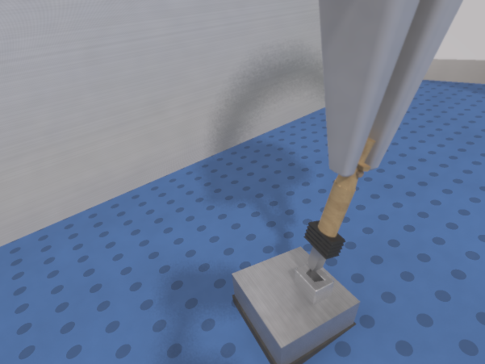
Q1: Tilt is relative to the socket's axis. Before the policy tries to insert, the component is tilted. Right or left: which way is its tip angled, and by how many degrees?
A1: Left, 11.0 degrees

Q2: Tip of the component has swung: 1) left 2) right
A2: 1

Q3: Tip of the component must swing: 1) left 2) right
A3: 2

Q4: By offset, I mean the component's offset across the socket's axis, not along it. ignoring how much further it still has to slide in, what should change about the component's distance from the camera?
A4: make it closer

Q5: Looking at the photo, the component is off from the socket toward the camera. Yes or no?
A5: No

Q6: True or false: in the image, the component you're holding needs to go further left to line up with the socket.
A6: False

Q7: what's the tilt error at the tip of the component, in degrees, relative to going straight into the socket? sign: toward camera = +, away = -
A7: +3.5°

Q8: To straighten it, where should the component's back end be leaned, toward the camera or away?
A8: It should be leaned toward the camera.
